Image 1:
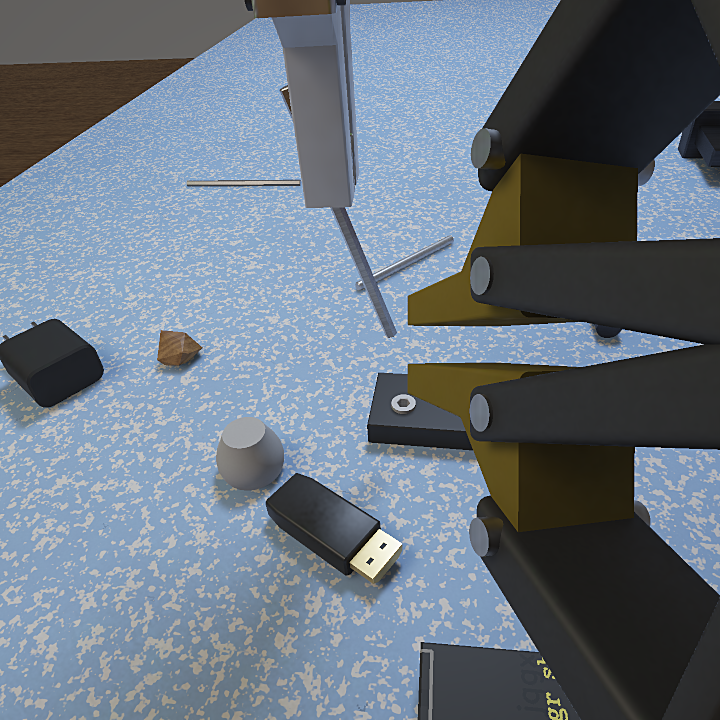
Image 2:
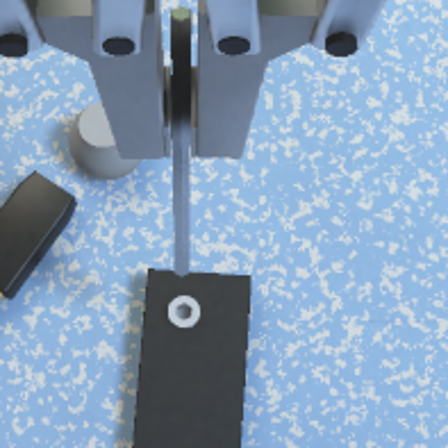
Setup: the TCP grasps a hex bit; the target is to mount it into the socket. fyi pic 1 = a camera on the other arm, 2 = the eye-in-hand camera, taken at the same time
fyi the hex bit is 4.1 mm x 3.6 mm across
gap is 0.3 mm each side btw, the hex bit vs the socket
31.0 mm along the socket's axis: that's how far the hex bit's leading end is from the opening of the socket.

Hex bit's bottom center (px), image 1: [391, 334]
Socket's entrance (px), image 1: [403, 402]
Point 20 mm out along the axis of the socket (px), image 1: [402, 360]
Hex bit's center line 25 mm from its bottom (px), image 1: [364, 271]
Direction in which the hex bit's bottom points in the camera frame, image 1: [0.36, 0.74, 0.56]
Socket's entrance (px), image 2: [183, 311]
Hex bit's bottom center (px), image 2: [181, 269]
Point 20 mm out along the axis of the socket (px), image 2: [182, 294]
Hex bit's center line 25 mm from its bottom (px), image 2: [181, 208]
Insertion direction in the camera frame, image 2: [0.00, 0.25, 0.97]
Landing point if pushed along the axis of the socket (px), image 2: [183, 299]
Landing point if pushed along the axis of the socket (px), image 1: [394, 402]

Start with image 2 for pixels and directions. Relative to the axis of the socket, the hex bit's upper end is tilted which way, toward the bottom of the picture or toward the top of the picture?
Up

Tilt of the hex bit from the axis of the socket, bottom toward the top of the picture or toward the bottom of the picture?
Down

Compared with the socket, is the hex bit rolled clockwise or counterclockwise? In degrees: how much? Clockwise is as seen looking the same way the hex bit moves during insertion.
Can't tell exactly from this view: probably between 8° clockwise and 22° counterclockwise. A closer look or another angle would help.

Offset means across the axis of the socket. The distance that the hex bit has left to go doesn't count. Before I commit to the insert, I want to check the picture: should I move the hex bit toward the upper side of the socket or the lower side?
Move it toward the lower side in the picture.
